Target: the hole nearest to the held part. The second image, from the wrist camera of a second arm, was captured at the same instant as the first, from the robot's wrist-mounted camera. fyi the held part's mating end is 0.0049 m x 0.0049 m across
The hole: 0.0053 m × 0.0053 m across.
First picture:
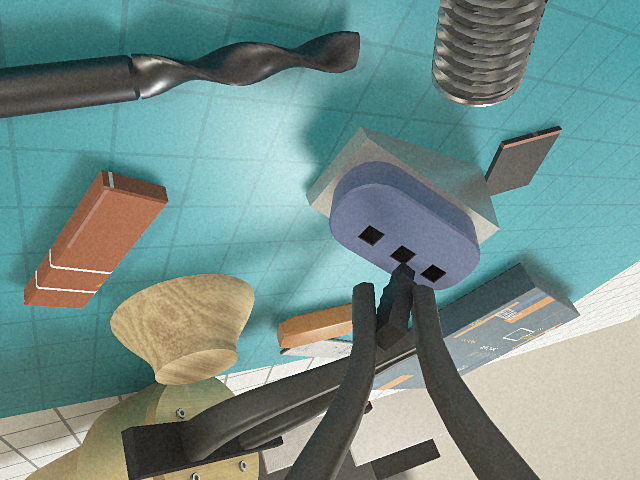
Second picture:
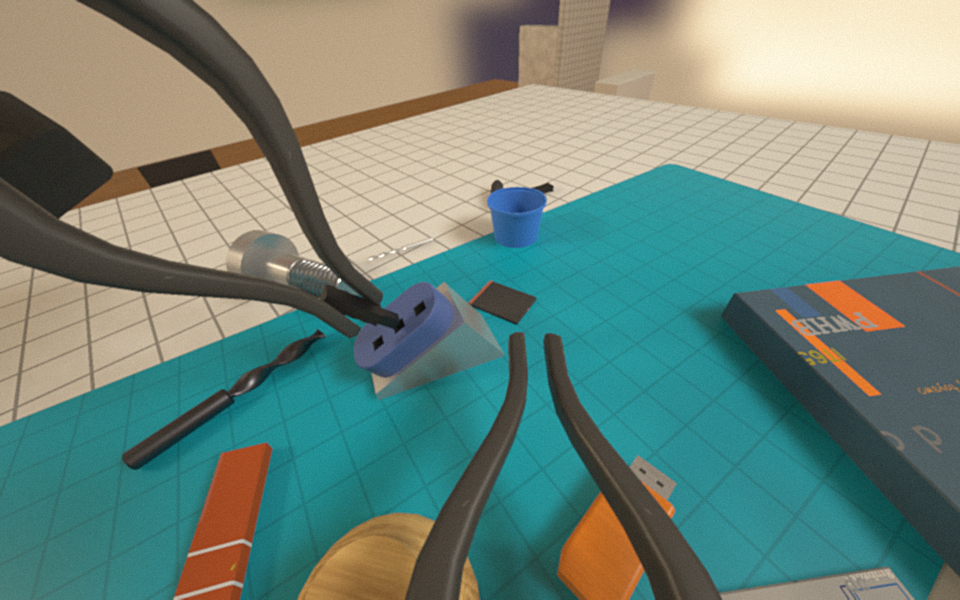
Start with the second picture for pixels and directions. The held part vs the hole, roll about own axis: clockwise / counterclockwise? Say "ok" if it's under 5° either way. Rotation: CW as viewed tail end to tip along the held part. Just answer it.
ok

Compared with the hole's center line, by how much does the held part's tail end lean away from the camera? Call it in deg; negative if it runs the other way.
+9.5

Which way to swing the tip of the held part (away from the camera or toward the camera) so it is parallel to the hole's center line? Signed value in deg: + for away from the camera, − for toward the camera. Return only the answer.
+9.5

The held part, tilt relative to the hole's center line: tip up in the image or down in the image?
Up

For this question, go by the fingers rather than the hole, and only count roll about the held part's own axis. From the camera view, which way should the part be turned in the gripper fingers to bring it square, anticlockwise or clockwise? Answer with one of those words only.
anticlockwise

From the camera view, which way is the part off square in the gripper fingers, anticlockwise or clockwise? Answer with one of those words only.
clockwise

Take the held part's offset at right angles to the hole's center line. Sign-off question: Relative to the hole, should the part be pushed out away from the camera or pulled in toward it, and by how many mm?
Out away from the camera, 2.5 mm

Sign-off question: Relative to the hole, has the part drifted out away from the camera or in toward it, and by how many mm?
In toward the camera, 2.5 mm
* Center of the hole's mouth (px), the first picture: (402, 255)
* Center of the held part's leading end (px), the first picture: (404, 271)
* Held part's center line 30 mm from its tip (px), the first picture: (387, 334)
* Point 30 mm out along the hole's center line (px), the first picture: (405, 334)
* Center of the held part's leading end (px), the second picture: (396, 321)
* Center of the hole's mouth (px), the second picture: (398, 325)
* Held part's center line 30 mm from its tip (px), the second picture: (325, 296)
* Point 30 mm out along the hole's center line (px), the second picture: (343, 290)
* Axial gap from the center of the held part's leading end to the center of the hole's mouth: 4.2 mm
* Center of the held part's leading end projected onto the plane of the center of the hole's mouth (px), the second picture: (402, 326)
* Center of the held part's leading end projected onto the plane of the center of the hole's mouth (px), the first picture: (403, 261)

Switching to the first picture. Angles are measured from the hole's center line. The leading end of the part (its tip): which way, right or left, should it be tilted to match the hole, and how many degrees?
Left, 8.9°

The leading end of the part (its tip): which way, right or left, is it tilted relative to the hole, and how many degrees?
Right, 8.9°
